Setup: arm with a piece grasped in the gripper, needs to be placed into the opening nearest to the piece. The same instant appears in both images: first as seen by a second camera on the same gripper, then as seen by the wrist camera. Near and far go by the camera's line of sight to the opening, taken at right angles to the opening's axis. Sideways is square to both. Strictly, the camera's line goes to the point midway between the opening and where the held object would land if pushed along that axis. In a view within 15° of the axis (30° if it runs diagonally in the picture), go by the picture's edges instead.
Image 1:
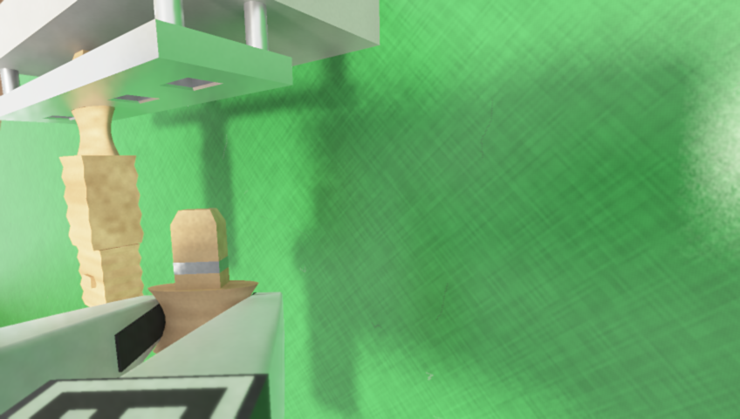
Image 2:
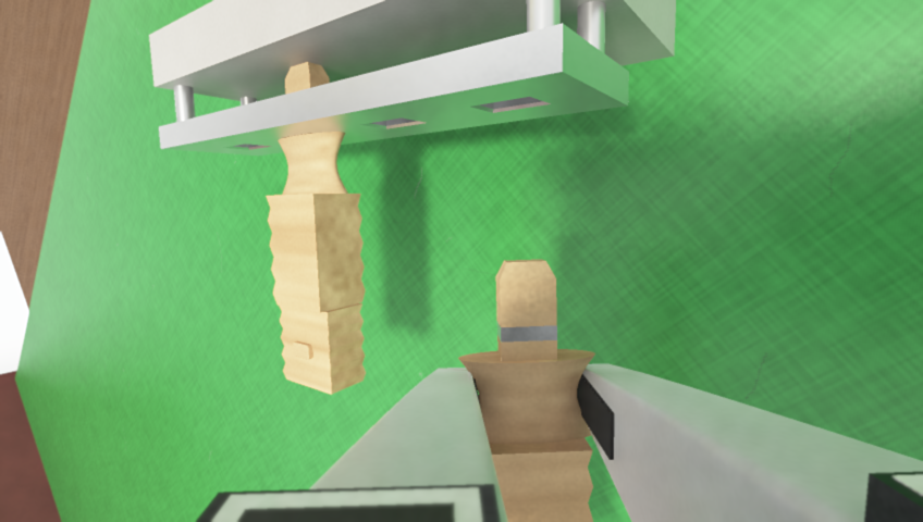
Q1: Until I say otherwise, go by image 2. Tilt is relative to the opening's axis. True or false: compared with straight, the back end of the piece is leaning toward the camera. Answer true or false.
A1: true
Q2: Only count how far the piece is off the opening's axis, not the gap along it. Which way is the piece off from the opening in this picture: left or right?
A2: right
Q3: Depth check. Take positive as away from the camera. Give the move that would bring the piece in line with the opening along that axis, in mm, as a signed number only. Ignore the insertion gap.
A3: +5
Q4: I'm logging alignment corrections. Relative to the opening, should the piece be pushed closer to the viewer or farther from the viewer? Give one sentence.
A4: It should be pushed farther from the viewer.
